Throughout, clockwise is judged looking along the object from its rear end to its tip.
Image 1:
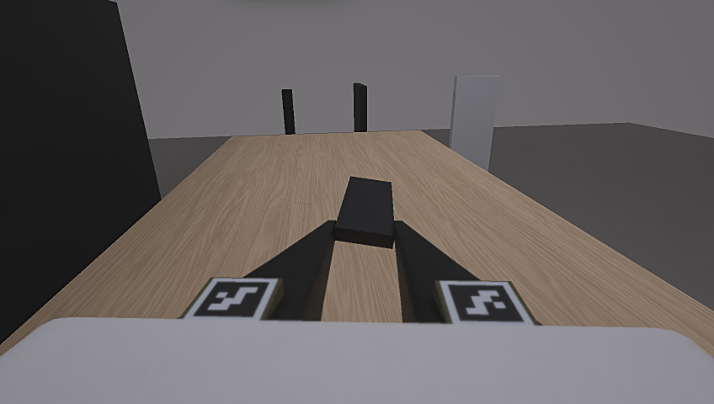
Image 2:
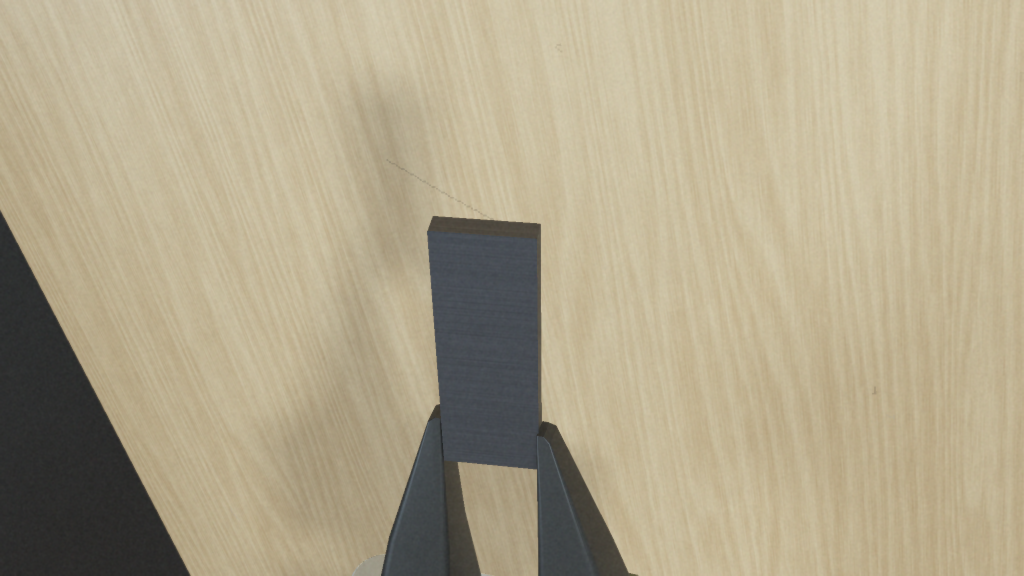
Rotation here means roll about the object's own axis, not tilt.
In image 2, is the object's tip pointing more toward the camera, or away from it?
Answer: toward
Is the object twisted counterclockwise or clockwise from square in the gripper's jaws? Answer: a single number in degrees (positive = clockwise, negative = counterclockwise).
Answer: +8
